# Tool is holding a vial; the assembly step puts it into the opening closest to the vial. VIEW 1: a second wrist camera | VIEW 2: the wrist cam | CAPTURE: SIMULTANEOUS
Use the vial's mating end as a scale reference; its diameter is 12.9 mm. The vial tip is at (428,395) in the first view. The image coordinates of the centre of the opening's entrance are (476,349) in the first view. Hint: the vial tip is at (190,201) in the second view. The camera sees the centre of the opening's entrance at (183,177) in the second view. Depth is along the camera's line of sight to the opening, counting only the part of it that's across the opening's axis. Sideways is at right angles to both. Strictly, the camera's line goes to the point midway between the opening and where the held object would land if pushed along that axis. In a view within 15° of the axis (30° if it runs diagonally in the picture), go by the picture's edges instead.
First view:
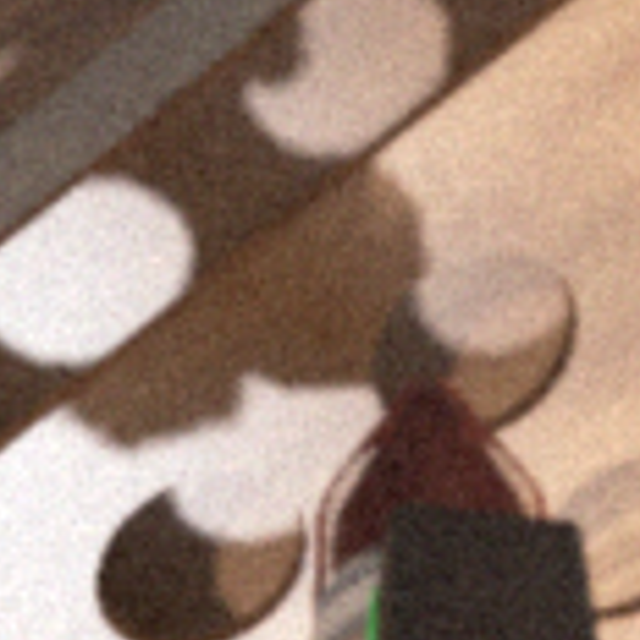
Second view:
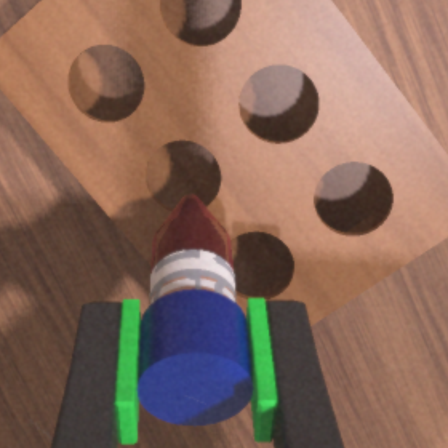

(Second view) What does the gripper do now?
Tilt the vial's back end 14 degrees to the left and 17 degrees nearer to the camera, pivoting on its tip. Shift the vial 0.0028 m to the left and 0.0029 m nearer to the camera. Then push it straight in.

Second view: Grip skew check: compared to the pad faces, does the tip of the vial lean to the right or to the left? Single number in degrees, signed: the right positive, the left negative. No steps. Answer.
0
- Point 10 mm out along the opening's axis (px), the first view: (546,437)
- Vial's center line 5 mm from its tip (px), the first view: (430,449)
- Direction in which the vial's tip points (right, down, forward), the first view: [-0.01, -0.61, 0.79]
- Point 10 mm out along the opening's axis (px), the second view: (175,194)
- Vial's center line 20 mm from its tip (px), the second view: (192,282)
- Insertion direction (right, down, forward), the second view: [0.12, -0.29, 0.95]
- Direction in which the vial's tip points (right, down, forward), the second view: [-0.01, -0.61, 0.79]
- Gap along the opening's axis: 0.0020 m
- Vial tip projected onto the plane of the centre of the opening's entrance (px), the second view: (191,198)
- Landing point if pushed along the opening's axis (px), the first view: (416,377)
